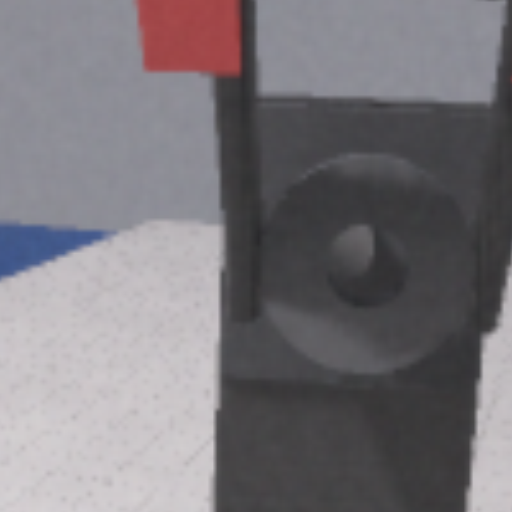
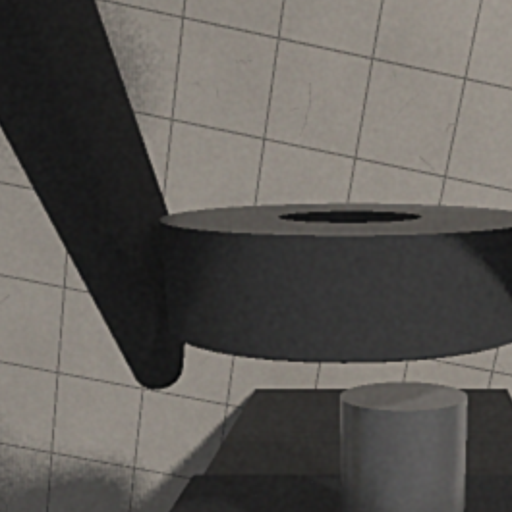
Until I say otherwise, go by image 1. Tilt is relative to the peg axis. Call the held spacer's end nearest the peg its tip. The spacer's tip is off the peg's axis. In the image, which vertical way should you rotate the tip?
Up
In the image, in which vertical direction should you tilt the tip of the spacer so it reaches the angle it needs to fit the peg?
Up
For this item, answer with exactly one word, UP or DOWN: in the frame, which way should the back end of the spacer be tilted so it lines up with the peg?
DOWN
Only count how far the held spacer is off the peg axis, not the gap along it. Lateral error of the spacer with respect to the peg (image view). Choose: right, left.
Right
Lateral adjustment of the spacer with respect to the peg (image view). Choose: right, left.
Left
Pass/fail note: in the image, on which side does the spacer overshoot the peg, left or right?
Right
